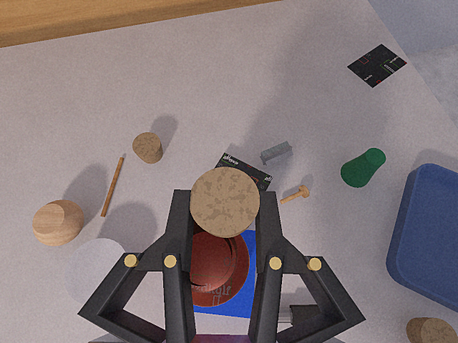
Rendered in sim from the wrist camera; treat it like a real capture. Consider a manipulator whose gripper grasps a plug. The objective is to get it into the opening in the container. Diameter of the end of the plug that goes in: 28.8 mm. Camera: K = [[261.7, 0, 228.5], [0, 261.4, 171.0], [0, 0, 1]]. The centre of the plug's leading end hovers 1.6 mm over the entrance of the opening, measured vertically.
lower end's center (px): (226, 212)
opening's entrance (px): (202, 253)
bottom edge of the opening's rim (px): (200, 286)
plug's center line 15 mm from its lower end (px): (225, 204)
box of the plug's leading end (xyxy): [201, 188, 251, 237]
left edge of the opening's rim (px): (171, 253)
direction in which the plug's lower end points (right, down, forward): [0.03, 0.38, 0.92]
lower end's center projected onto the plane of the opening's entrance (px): (226, 213)
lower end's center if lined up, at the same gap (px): (201, 252)

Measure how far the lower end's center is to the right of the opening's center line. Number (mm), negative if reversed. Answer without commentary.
+12

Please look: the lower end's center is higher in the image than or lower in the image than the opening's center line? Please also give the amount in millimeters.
20 mm higher

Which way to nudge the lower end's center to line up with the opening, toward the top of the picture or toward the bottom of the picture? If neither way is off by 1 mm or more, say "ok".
down
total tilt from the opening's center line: 2°
